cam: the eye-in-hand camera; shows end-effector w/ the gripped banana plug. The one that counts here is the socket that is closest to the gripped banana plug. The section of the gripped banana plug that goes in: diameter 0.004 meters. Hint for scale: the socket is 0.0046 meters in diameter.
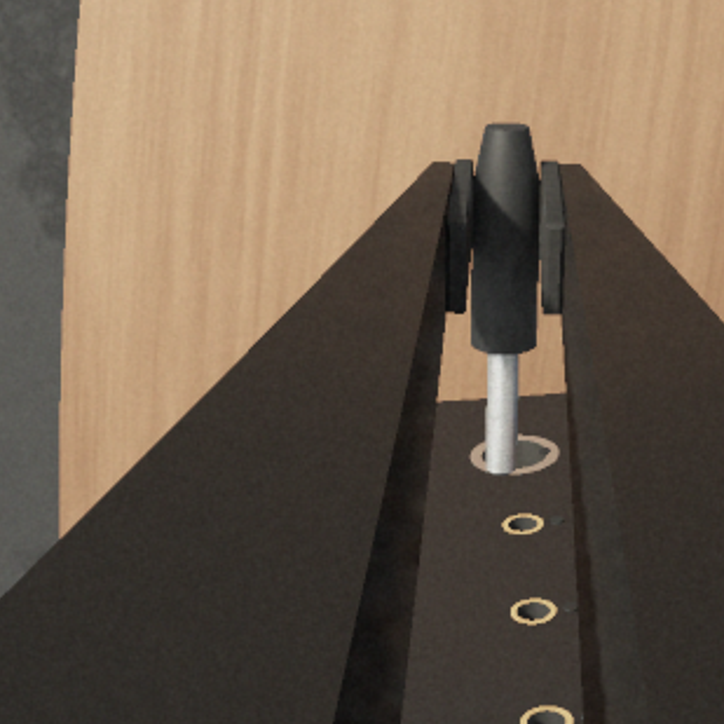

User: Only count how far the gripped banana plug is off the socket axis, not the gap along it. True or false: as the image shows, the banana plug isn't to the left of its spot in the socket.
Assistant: False
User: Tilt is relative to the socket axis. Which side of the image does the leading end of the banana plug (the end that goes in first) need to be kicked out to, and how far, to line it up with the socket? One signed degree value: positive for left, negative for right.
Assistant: -4°
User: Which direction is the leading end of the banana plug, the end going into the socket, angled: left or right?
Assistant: left
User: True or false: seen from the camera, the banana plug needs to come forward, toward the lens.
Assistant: True
